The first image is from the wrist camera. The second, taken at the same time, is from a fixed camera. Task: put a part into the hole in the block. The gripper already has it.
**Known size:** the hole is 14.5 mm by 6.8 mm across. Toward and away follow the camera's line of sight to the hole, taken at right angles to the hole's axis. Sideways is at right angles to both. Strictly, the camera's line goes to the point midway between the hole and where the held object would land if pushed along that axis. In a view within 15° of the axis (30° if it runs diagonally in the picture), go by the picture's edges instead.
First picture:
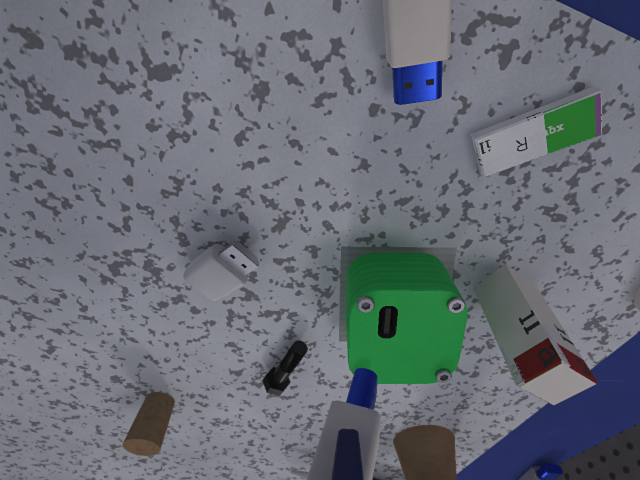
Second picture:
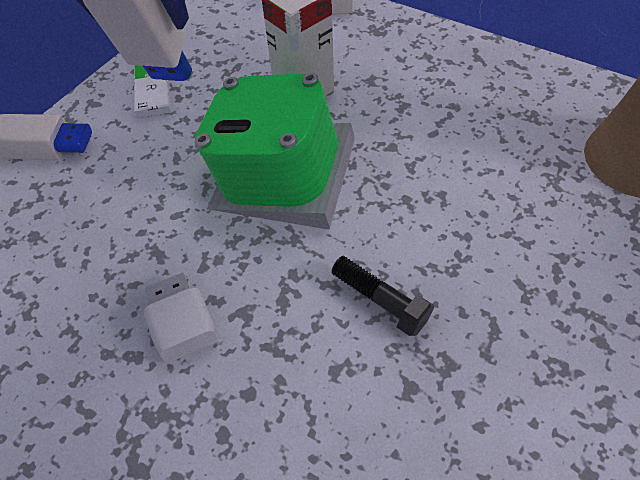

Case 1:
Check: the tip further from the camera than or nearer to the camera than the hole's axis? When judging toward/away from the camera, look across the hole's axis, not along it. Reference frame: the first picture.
nearer

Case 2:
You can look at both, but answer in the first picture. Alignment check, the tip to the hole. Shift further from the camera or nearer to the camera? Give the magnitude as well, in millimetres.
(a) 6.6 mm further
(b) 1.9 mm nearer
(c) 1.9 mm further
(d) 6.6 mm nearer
a

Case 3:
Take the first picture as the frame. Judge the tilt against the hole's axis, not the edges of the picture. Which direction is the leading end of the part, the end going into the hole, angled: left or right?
right

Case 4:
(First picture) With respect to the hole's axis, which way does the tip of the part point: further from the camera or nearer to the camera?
nearer

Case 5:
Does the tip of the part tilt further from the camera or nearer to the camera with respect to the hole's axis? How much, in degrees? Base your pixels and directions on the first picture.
nearer, 7.3 deg

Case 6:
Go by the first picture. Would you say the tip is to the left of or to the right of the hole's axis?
left

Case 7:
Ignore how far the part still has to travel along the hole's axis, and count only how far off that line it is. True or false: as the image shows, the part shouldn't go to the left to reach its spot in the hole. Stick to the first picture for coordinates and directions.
True

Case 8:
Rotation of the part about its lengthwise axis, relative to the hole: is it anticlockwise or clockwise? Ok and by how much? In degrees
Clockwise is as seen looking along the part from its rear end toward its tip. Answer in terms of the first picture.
anticlockwise, 0.8 deg

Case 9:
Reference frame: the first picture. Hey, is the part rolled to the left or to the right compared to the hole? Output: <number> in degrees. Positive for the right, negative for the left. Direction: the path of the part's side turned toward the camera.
-0.8
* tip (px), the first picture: x=365, y=384
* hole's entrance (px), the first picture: x=387, y=322
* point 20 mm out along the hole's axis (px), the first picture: x=396, y=362
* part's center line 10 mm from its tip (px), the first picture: x=357, y=418
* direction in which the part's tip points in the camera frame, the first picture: [0.29, -0.55, 0.79]
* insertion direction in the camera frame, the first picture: [0.00, -0.41, 0.91]
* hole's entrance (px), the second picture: x=232, y=126
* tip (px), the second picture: x=170, y=71
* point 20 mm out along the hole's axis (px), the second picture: x=211, y=81
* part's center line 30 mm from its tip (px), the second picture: x=128, y=4
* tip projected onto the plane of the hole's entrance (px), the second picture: x=210, y=147
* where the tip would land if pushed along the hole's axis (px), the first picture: x=358, y=311

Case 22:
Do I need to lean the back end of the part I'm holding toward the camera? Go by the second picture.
No.

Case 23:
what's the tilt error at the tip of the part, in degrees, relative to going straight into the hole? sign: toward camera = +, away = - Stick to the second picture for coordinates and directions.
-19.7°
